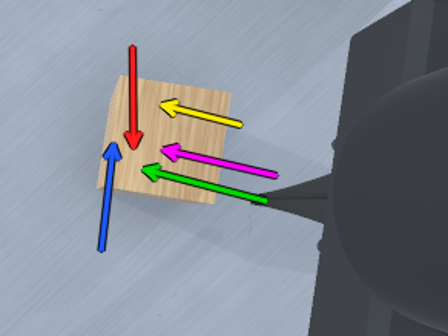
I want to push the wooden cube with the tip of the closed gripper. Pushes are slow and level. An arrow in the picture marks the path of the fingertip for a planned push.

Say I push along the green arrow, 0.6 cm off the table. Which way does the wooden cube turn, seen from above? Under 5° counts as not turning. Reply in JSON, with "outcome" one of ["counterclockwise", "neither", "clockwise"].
{"outcome": "clockwise"}
